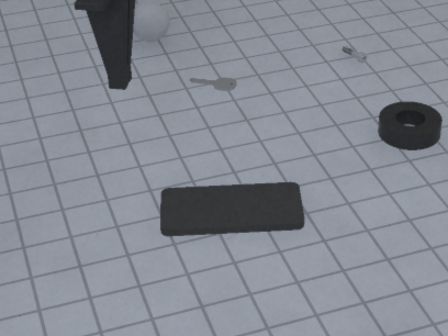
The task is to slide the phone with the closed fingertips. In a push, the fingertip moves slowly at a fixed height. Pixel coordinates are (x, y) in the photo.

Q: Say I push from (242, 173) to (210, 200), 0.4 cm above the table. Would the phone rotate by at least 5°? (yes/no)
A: yes
